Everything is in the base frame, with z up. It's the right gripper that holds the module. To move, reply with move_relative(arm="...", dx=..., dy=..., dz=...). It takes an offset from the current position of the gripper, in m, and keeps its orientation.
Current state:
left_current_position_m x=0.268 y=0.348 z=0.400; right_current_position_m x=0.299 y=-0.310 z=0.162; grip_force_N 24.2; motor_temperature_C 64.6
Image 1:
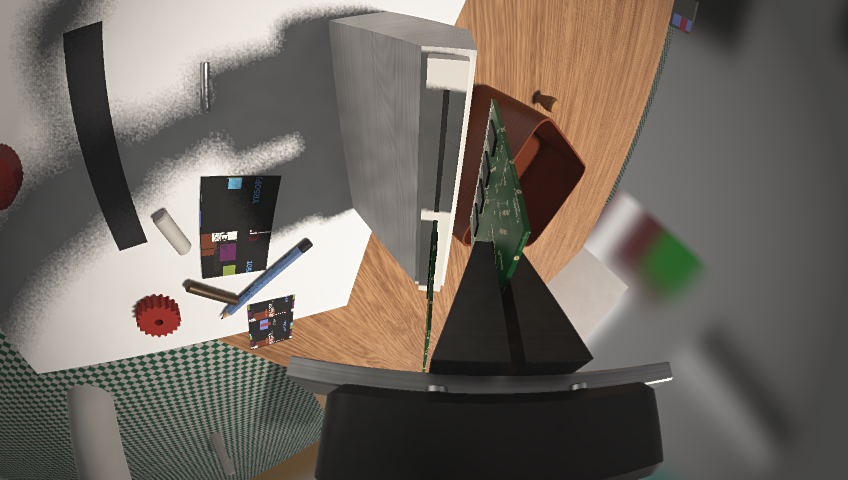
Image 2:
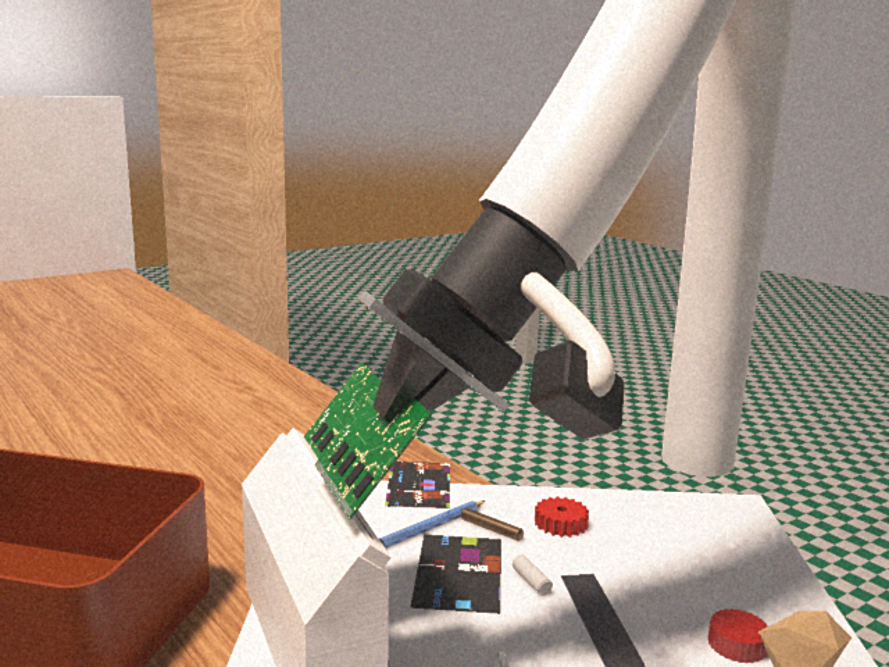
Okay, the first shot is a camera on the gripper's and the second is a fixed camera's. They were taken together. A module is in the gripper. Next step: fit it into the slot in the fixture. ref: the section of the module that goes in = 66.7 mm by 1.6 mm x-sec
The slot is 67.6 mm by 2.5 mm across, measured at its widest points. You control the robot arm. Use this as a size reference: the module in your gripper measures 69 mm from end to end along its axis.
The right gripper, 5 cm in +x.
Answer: move_relative(arm="right", dx=0.050, dy=0.000, dz=0.000)
